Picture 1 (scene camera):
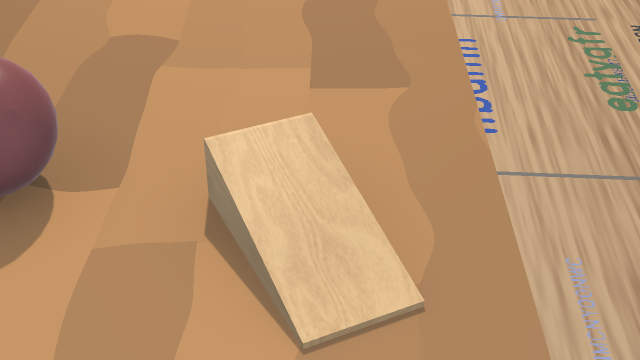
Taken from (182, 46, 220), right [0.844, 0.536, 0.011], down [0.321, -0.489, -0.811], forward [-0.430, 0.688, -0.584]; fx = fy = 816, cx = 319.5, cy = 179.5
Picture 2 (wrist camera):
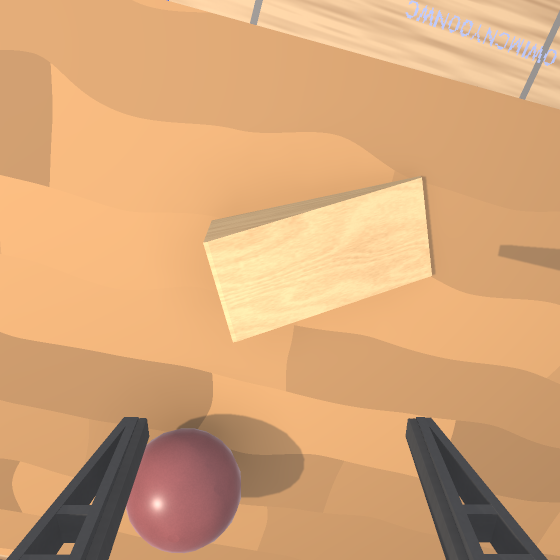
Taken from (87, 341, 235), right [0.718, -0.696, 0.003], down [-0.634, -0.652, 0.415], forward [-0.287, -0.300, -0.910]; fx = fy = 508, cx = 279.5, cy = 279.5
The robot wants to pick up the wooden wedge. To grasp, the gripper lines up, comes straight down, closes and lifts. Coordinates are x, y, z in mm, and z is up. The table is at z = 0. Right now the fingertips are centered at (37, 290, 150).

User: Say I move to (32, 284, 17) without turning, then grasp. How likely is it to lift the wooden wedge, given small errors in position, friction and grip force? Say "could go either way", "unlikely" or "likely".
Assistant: unlikely

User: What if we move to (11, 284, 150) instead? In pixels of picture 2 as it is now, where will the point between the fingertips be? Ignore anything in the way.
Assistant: (213, 504)
